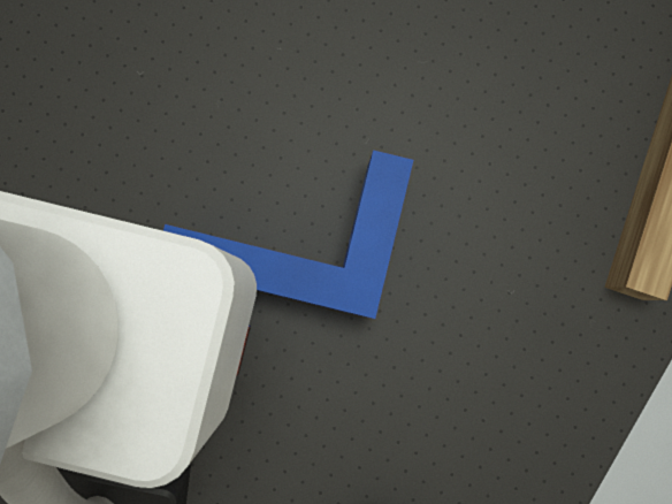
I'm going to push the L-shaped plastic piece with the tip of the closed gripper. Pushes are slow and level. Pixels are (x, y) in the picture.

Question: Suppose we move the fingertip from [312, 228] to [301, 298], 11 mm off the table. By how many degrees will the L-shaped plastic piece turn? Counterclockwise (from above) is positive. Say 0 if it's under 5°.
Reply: 0

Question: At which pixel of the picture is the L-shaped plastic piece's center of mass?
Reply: [308, 253]
